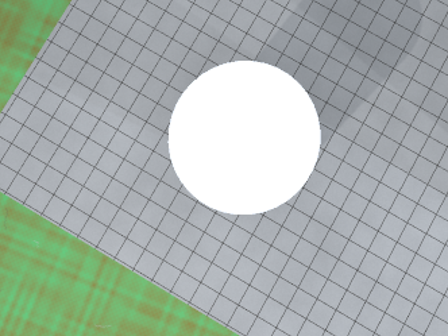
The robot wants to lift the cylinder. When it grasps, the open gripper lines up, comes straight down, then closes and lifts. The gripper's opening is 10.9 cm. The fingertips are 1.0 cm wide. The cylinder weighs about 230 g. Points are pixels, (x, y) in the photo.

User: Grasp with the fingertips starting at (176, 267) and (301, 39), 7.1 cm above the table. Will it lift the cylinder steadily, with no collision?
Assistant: Yes
